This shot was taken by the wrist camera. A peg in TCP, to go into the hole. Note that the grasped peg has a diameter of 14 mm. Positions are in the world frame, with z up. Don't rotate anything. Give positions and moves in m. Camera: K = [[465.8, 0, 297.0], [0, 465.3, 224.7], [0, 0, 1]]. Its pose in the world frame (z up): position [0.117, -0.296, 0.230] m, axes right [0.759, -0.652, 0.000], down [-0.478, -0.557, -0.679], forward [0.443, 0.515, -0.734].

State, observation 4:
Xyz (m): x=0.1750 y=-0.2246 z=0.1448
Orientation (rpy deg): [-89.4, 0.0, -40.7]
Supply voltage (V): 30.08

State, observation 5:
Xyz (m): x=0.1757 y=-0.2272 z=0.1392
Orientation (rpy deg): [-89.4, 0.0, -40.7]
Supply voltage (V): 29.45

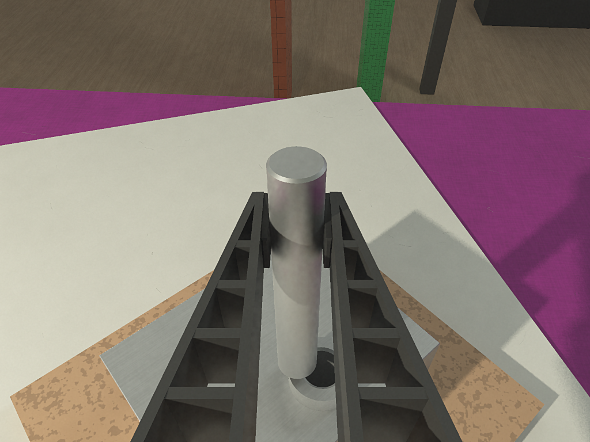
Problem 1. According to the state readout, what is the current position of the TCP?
x=0.1757 y=-0.2272 z=0.1392
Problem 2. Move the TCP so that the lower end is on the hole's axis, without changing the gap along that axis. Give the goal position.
x=0.1822 y=-0.2335 z=0.1392
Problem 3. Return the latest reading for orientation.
[-89.4, 0.0, -40.7]
